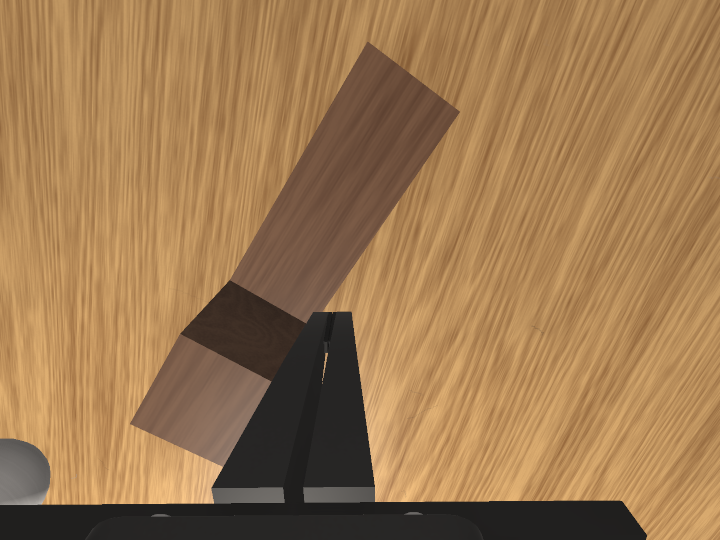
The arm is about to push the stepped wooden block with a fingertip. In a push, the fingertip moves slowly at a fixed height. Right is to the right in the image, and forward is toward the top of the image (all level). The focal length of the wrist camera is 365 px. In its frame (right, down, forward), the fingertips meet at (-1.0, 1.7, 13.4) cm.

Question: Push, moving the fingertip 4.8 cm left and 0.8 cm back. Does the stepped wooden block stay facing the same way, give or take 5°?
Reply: Yes.

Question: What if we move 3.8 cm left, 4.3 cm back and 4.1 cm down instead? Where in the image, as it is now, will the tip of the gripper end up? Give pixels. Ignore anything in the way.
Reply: (265, 356)

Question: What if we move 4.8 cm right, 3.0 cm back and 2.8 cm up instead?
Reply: (478, 439)

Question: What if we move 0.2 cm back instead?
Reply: (332, 321)

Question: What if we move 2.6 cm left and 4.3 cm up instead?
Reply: (221, 394)

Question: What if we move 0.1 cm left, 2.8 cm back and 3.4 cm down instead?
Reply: (337, 337)

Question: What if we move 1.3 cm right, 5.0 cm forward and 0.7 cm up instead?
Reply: (369, 178)

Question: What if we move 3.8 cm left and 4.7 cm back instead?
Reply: (242, 420)
